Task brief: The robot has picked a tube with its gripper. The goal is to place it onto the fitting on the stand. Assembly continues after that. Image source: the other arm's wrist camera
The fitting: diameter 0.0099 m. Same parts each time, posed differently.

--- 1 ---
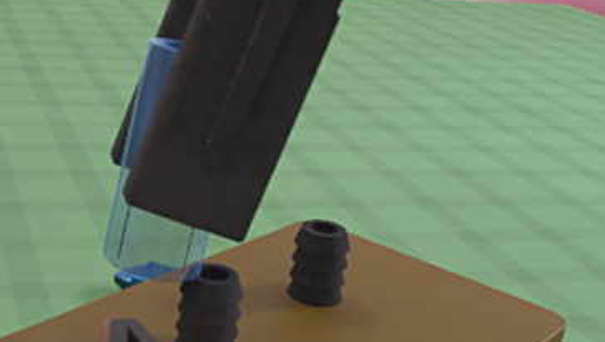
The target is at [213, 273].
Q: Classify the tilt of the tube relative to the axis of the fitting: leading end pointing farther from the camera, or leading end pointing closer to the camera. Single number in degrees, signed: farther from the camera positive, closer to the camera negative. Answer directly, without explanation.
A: -6

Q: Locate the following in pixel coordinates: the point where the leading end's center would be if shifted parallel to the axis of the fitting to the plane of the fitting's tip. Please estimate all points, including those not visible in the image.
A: [150, 270]

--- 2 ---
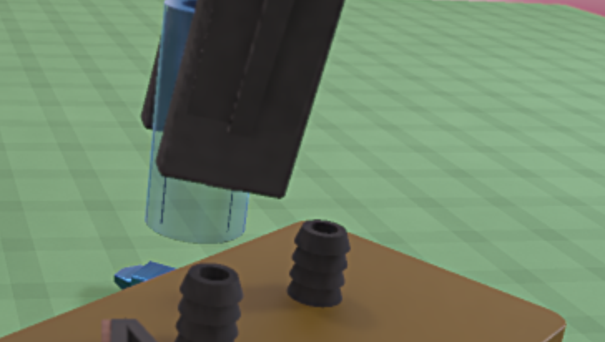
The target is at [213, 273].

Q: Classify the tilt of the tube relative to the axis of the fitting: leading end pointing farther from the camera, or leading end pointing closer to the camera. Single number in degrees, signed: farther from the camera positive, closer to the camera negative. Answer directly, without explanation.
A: -1

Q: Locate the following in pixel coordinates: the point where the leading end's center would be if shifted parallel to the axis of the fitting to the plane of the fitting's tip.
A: [189, 272]

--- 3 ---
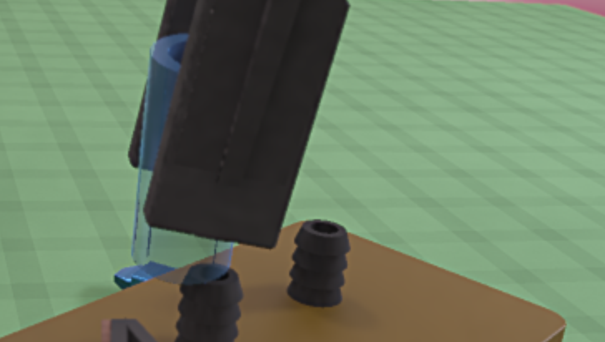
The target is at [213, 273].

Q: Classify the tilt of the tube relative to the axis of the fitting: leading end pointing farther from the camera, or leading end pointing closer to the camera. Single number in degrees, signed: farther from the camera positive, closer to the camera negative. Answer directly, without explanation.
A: +10

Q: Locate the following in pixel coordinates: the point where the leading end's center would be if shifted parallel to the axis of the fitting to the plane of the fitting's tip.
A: [179, 272]

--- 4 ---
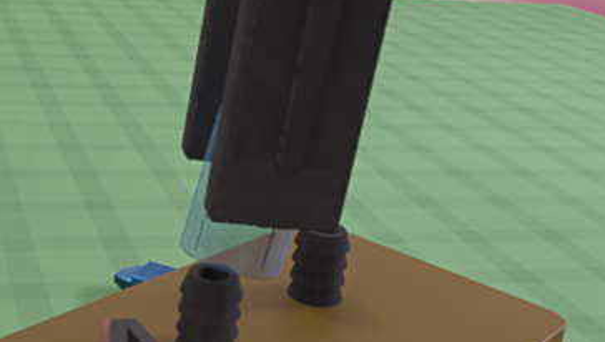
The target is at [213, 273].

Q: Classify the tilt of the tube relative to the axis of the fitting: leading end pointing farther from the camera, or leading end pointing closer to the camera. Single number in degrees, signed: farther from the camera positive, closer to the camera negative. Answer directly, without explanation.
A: -8

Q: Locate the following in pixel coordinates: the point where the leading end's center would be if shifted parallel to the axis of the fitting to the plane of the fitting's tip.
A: [224, 289]

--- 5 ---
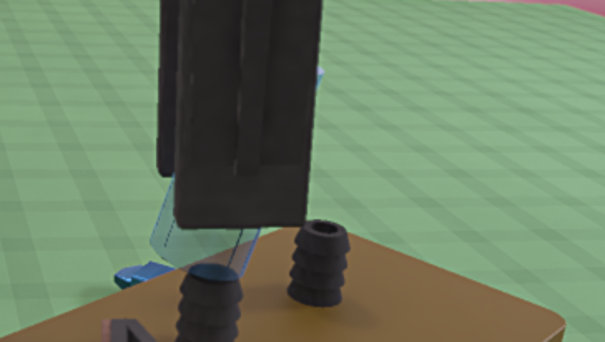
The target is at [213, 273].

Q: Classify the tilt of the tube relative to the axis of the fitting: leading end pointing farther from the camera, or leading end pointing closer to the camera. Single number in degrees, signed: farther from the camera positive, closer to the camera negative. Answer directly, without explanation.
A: -2

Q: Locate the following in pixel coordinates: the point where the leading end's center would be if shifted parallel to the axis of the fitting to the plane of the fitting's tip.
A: [194, 273]

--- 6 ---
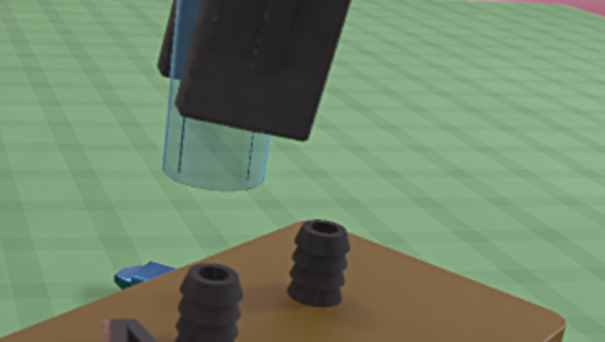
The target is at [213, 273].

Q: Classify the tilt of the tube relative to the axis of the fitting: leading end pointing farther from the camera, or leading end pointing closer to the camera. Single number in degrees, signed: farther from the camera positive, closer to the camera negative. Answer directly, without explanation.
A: 0

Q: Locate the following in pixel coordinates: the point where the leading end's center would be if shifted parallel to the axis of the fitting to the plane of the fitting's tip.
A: [201, 277]

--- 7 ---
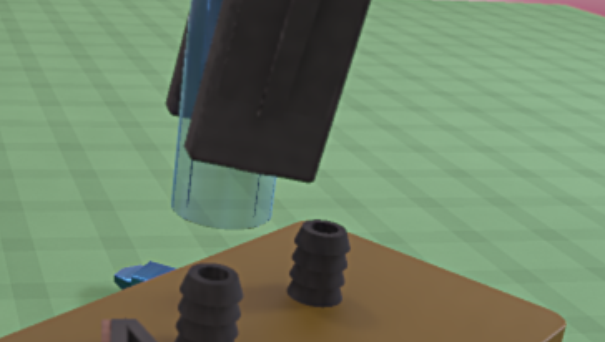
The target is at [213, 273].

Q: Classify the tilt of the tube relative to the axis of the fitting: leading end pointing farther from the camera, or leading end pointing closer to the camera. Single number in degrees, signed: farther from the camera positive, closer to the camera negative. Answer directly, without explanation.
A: 0

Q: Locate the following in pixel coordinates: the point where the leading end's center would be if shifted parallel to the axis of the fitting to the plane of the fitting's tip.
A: [213, 273]

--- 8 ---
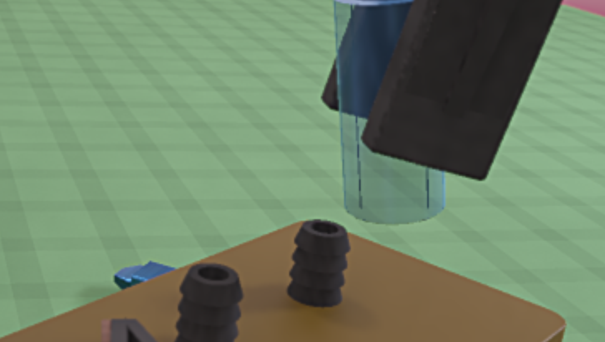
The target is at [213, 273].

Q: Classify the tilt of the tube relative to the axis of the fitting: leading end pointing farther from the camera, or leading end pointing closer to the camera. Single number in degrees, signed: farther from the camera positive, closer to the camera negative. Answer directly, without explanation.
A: +3

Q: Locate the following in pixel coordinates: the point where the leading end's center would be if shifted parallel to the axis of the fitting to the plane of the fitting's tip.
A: [382, 274]
